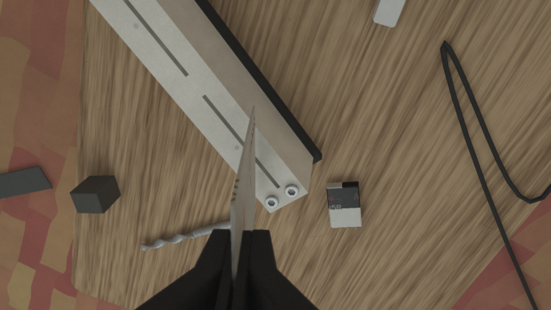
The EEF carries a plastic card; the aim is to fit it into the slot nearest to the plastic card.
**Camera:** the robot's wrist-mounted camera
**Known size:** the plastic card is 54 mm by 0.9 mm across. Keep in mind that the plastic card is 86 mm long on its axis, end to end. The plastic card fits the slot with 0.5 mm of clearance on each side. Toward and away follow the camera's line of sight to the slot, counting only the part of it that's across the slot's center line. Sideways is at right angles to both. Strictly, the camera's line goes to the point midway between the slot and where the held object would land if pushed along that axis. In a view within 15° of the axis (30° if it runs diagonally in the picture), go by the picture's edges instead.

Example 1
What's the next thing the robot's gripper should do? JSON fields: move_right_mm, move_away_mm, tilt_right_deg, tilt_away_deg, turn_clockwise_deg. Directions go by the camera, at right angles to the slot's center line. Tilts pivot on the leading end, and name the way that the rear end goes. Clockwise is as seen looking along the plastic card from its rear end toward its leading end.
{"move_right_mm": -8.5, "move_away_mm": -4.0, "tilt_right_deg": -6, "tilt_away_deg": 9, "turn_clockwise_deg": -38}
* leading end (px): (254, 163)
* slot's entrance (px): (242, 143)
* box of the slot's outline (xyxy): [202, 95, 279, 188]
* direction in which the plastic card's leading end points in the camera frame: [0.00, -0.36, 0.93]
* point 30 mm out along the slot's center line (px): (224, 177)
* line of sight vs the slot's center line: 29.3°
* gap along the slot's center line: 4.7 mm
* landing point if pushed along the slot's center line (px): (256, 158)
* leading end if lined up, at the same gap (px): (240, 148)
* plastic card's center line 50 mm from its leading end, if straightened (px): (223, 235)
